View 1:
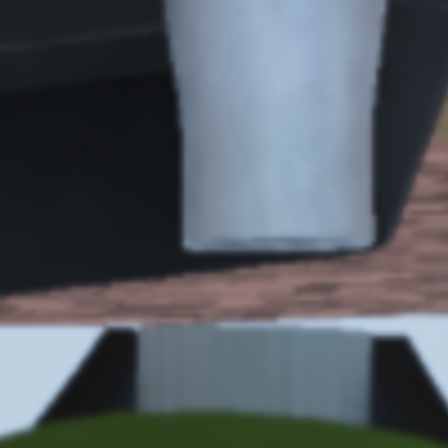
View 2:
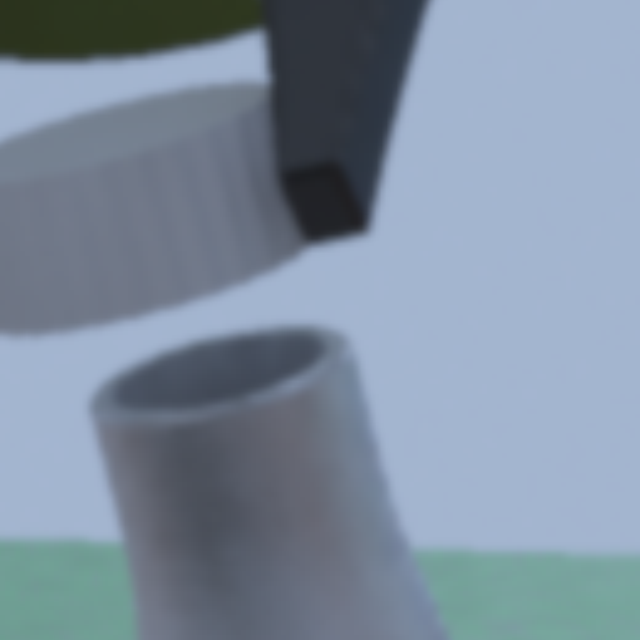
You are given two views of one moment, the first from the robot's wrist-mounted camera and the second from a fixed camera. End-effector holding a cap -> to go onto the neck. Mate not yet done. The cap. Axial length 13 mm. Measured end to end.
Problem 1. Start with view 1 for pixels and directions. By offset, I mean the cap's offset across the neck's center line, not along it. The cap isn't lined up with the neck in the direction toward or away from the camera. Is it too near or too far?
Too far
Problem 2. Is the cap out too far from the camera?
Yes
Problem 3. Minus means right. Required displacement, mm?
-3.1 mm
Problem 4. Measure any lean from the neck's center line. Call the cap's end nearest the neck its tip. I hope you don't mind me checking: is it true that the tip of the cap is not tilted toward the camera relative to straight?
Yes
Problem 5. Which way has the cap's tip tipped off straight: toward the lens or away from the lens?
Away from the lens, by 4°.
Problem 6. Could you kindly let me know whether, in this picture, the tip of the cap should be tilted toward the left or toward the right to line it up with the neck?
The tip should be tilted toward the left.
